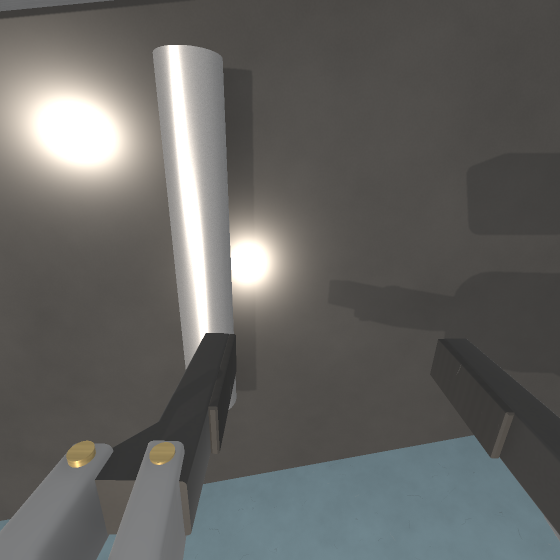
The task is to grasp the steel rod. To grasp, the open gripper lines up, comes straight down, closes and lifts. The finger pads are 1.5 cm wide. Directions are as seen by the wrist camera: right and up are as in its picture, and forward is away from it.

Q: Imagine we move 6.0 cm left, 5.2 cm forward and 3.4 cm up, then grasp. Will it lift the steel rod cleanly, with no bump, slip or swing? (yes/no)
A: no

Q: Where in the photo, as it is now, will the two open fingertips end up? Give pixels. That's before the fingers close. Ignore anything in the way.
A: (133, 263) and (267, 267)

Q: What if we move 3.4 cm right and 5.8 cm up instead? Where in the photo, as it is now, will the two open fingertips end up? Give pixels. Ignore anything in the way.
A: (333, 186) and (529, 192)

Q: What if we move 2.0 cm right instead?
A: (294, 352) and (490, 357)
